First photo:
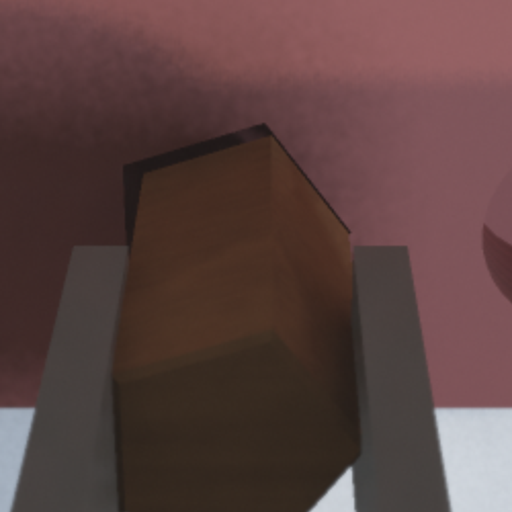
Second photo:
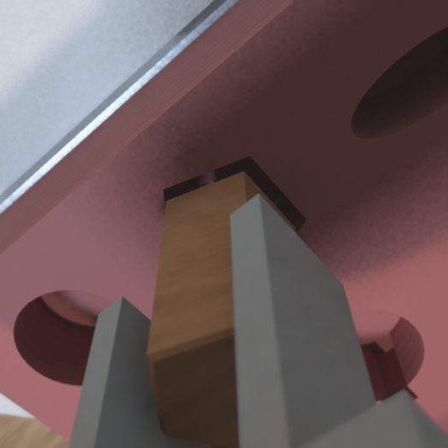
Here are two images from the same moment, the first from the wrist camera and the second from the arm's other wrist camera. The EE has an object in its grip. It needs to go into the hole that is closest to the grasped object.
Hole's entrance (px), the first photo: (226, 232)
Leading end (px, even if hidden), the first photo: (236, 230)
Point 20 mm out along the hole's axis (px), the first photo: (221, 324)
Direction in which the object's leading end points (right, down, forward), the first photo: [0.00, -0.46, 0.89]
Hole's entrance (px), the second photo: (230, 225)
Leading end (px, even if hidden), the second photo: (226, 230)
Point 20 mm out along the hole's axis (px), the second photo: (232, 290)
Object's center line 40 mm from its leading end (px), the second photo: (230, 386)
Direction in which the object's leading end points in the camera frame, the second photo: [-0.01, -0.57, 0.82]
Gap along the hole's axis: 0.02 cm
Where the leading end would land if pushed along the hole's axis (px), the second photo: (226, 230)
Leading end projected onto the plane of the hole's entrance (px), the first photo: (236, 230)

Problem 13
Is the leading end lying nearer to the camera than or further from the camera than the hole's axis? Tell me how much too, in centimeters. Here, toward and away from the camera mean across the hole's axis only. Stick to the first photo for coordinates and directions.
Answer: Nearer, 0.03 cm

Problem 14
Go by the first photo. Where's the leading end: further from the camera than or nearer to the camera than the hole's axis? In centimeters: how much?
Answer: Nearer, 0.03 cm

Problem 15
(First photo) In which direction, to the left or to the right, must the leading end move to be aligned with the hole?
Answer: Left

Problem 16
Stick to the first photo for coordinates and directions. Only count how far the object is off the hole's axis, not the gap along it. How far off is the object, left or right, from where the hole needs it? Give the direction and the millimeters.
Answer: 1.1 mm right
